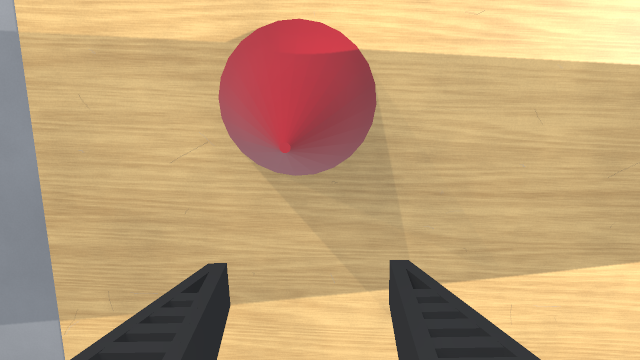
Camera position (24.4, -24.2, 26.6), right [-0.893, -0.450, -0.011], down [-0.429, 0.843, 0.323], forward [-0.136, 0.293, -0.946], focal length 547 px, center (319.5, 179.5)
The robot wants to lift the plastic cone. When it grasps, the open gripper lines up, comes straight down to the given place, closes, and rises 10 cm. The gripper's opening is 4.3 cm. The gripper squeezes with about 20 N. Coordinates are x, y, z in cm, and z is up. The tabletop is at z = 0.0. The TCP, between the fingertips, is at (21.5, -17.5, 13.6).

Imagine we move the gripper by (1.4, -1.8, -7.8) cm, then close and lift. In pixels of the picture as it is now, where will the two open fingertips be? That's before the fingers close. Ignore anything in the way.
(246, 133) and (357, 130)

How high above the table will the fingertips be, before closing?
5.8 cm

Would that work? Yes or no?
Yes
